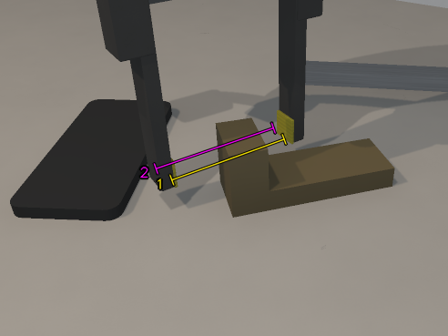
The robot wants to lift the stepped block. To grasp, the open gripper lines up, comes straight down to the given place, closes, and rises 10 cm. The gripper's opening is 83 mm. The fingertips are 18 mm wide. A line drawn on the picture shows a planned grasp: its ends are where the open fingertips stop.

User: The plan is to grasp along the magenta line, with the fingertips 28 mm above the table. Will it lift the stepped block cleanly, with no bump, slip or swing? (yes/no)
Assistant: yes
